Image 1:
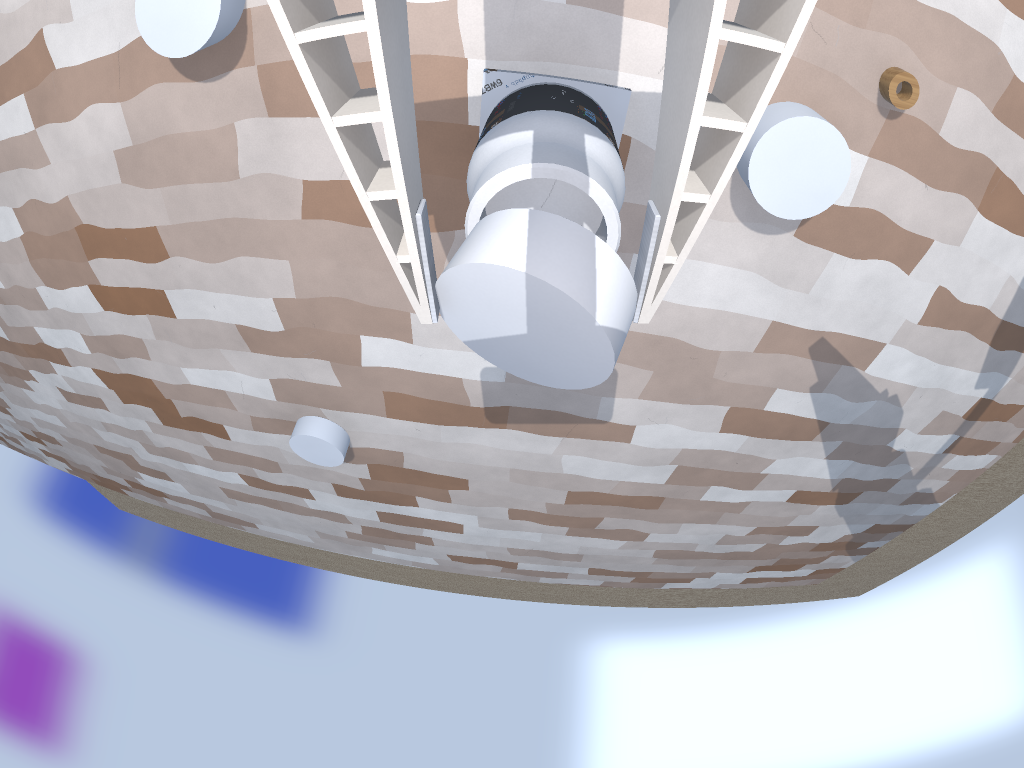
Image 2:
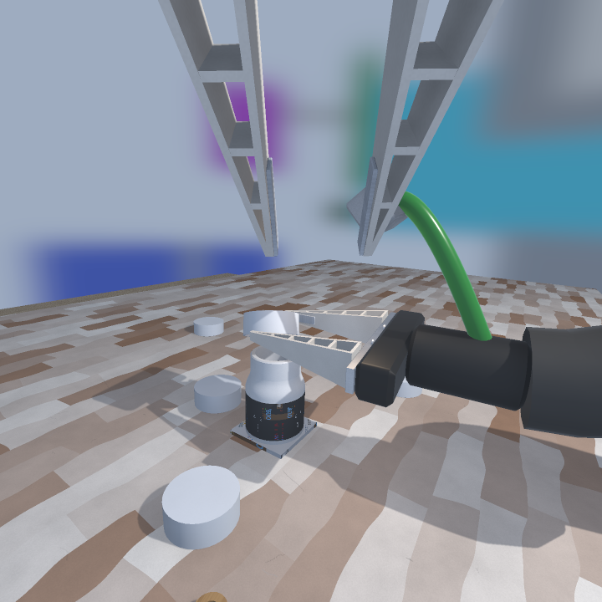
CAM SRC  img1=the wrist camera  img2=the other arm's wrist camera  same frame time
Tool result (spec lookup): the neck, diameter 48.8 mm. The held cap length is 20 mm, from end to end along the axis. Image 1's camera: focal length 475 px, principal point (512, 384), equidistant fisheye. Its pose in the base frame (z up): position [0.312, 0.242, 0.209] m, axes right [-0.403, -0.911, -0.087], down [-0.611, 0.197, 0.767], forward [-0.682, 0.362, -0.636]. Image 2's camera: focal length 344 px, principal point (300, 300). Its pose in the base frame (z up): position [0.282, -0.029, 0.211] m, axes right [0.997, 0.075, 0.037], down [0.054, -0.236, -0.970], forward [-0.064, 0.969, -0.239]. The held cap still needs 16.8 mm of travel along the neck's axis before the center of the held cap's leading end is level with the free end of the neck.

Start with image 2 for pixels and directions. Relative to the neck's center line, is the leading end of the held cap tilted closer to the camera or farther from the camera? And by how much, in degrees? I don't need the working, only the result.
24° closer
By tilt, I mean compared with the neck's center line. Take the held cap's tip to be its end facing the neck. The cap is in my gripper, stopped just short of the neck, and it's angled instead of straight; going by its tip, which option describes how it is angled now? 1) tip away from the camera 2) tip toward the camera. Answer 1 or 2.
2
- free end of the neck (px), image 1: (542, 235)
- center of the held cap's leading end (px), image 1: (549, 279)
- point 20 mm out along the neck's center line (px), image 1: (539, 274)
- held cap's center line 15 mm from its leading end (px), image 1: (528, 318)
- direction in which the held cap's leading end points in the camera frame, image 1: [0.42, -0.82, 0.39]
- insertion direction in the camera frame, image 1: [0.09, -0.77, 0.64]
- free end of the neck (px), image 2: (276, 352)
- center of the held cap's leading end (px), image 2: (271, 335)
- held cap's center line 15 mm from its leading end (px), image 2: (271, 319)
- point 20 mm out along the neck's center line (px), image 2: (276, 332)
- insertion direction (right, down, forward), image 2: [-0.04, 0.97, 0.24]
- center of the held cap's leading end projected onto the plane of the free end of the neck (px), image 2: (270, 352)
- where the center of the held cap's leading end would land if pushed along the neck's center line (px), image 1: (551, 247)
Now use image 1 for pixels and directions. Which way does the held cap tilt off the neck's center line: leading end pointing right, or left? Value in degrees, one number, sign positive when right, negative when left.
20
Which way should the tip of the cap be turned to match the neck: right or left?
Left
